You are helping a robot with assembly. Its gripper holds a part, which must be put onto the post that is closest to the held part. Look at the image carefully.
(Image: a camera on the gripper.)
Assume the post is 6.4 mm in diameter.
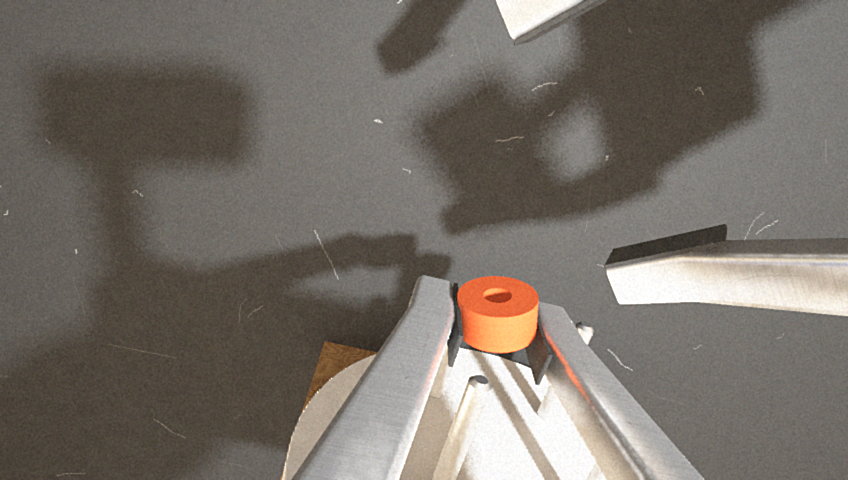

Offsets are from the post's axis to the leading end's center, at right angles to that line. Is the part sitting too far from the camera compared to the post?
Yes
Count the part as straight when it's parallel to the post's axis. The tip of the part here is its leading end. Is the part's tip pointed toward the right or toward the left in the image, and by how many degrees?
Toward the right, 15.0°
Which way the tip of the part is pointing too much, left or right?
It points too much to the right.
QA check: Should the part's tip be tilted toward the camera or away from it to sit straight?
The tip should be tilted 6.9° toward the camera.
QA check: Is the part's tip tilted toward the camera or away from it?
The tip is tilted 6.9° away from the camera.
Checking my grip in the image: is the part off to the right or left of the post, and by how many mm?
Left, 1.0 mm
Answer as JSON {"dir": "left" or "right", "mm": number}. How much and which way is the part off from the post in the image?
{"dir": "left", "mm": 1.0}
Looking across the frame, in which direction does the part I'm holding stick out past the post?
To the left.
